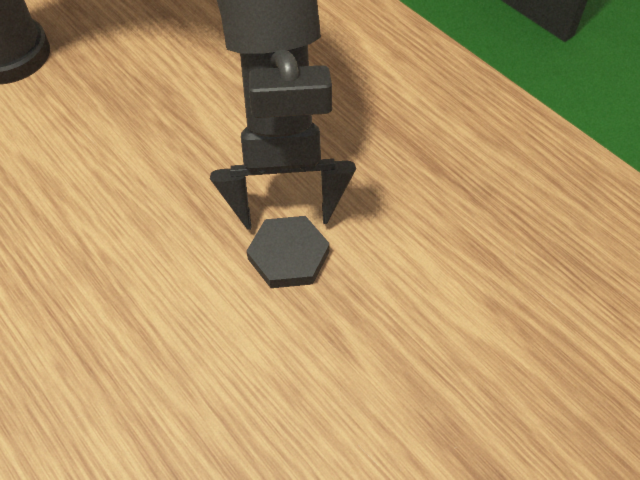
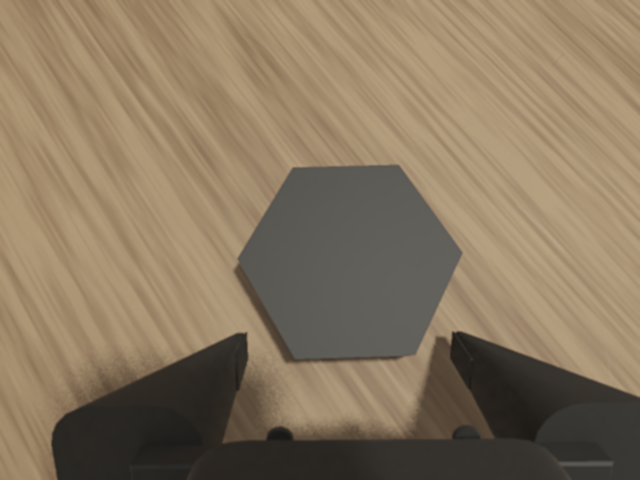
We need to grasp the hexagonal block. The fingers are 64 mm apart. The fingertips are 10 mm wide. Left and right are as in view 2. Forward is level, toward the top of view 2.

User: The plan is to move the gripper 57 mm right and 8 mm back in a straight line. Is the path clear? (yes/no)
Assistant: no
